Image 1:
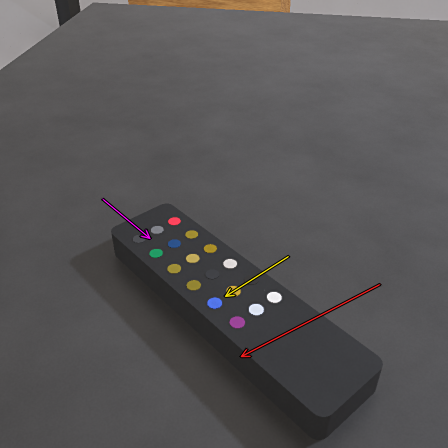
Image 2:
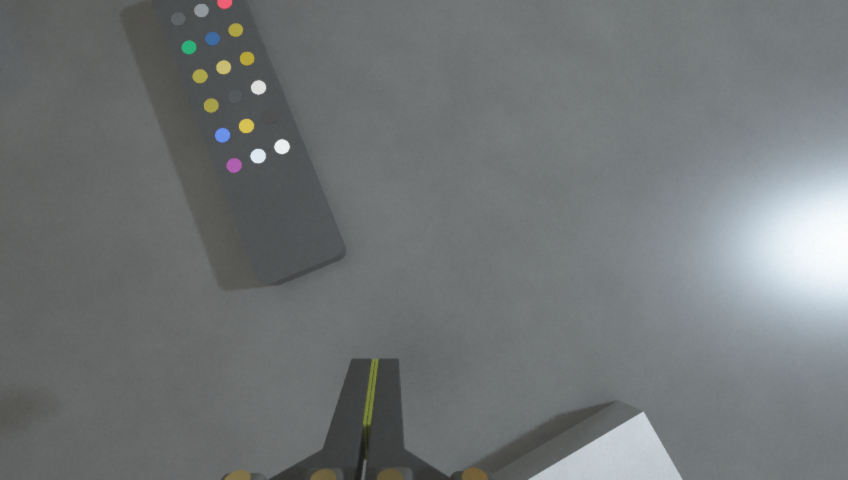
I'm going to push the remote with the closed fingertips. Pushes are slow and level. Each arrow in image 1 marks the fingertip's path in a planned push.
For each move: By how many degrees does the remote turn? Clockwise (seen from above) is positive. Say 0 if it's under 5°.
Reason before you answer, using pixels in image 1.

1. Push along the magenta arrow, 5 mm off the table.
Center of mass: (228, 299)
Path: (102, 199) to (149, 238)
The line of the push goes through the center of mass.
That leaves almost no lever to turn it.
Answer: 0
